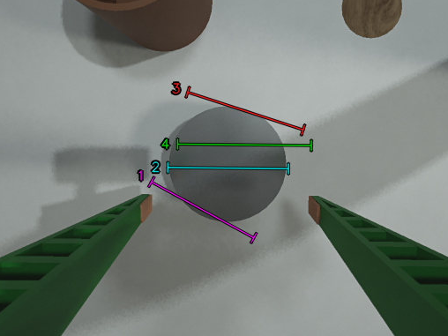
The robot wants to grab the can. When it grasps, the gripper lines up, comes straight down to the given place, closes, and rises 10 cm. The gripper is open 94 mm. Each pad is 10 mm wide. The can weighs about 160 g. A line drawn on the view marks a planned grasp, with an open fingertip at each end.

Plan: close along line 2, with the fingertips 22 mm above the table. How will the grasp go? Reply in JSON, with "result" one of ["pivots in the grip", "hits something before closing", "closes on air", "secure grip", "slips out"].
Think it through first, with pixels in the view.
Open fingertips: (167, 167) and (288, 168)
Way in: clear.
The fingers overlap it by 13 mm from their tips.
Width at the pads: 84 mm
Once gripped, the pads press on it head-on.
Weight: about 160 g
Center of mass: (227, 159), 5 mm horizontally from the middle of where it's gripped
The pads can hold that.
Answer: {"result": "secure grip"}
